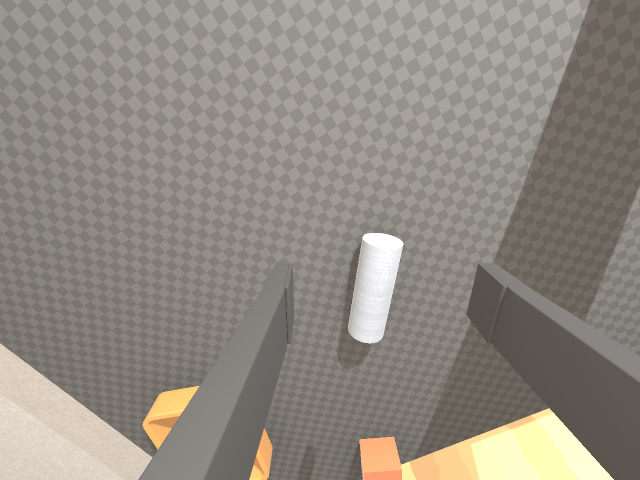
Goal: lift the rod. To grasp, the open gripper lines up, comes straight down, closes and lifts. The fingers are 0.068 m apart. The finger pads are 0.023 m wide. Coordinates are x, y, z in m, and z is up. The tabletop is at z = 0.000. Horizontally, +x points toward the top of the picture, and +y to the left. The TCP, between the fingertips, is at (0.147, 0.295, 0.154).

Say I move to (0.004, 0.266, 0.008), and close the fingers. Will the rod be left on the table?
Yes

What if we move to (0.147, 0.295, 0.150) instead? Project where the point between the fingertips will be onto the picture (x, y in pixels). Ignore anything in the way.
(380, 285)

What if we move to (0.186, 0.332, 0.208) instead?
(237, 265)

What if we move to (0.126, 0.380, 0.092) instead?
(217, 265)

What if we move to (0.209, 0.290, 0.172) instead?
(438, 114)
